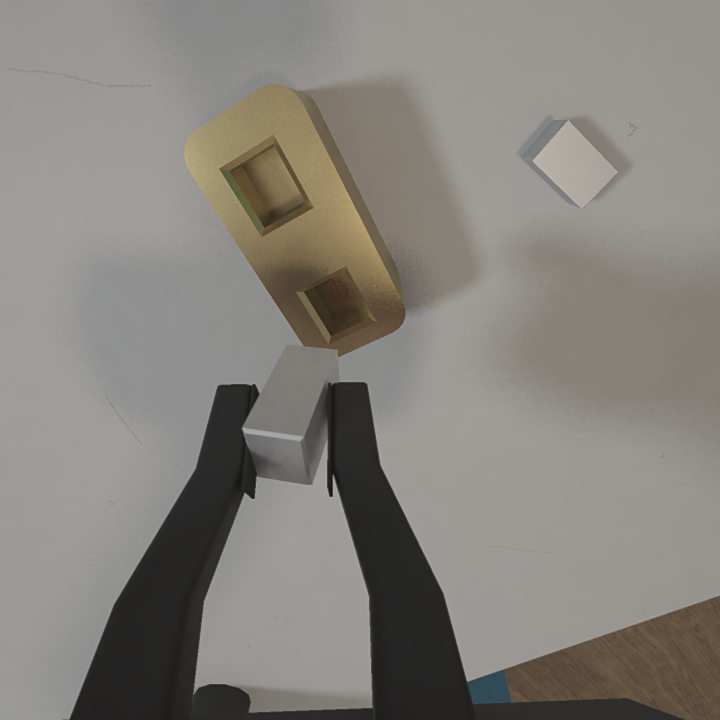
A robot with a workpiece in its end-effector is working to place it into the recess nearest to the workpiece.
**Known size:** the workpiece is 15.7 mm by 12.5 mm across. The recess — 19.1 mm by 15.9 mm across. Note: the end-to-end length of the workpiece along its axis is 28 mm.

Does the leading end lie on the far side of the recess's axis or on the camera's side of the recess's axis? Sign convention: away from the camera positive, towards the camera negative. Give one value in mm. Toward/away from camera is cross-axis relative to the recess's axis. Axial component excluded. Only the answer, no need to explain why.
-1.9
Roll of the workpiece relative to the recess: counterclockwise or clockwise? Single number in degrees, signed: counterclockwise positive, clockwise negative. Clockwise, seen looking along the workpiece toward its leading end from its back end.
-27
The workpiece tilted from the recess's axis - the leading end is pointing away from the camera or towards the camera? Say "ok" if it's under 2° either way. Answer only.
Towards
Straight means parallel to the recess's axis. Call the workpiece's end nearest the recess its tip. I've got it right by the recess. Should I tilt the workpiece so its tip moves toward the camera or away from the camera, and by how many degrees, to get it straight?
Tip away from the camera, 13°
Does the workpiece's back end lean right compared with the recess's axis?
No
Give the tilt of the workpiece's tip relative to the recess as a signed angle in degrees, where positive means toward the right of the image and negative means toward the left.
+7°
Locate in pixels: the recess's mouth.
(336, 307)
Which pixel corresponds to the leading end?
(315, 370)
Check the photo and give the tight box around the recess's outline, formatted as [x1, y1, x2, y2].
[303, 273, 369, 338]
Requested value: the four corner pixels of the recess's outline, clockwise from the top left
(303, 293), (343, 273), (369, 320), (330, 338)
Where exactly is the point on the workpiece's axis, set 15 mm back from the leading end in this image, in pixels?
(297, 413)
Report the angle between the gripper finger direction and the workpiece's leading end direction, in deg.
24
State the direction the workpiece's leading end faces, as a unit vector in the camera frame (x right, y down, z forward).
[0.20, -0.64, 0.75]
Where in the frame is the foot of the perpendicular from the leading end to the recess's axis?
(323, 378)
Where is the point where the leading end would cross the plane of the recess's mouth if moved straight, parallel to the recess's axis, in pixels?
(331, 300)
